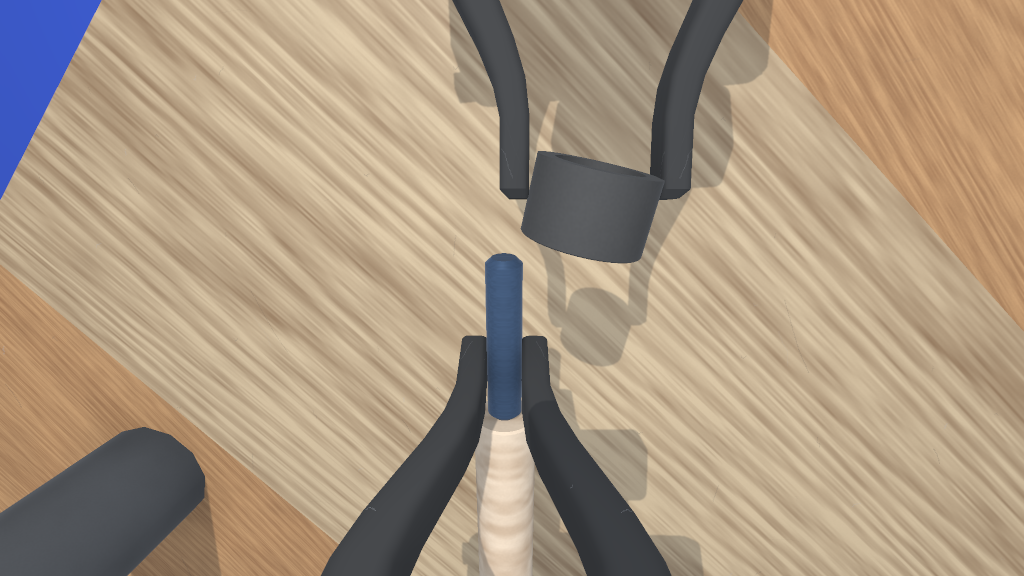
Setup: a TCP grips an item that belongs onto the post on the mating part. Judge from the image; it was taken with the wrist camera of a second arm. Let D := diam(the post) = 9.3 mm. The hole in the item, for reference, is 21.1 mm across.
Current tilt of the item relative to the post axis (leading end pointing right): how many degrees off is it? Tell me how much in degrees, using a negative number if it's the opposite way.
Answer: -12
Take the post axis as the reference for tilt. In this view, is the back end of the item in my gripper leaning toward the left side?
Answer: No
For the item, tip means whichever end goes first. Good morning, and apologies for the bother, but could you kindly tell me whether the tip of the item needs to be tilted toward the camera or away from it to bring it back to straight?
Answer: Away
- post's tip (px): (503, 257)
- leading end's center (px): (580, 242)
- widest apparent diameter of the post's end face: 25 px
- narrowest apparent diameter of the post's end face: 8 px
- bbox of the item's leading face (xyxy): [520, 224, 640, 263]
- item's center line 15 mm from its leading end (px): (596, 179)
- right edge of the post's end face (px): (516, 257)
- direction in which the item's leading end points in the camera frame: [-0.21, 0.92, 0.33]
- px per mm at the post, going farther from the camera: 1.4
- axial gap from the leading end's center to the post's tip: 4 mm
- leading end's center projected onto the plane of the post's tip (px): (579, 258)
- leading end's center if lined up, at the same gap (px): (503, 241)
